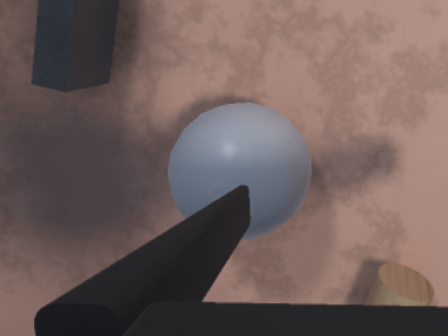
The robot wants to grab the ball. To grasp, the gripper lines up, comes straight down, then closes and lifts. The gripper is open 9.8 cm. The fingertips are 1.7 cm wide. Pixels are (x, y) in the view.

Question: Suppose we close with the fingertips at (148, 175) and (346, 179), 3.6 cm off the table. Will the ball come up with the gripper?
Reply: Yes.
